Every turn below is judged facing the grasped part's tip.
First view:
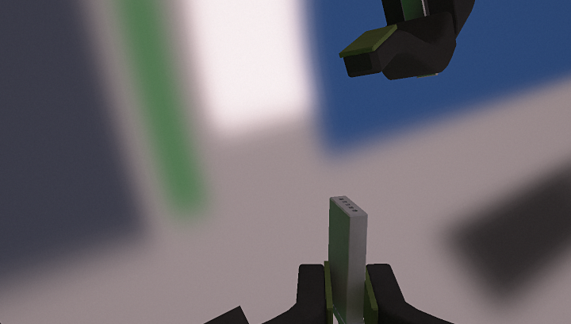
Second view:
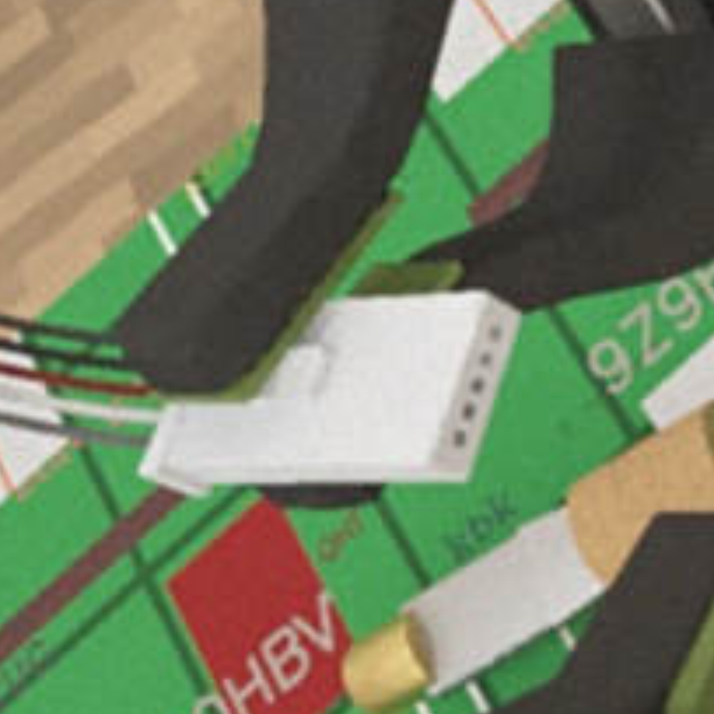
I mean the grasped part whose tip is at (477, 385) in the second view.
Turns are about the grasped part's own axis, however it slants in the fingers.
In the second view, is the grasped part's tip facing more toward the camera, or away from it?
toward
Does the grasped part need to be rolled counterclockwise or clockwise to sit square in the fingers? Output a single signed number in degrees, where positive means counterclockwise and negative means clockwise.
-17.3
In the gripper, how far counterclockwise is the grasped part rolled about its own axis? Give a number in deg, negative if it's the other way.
17.3
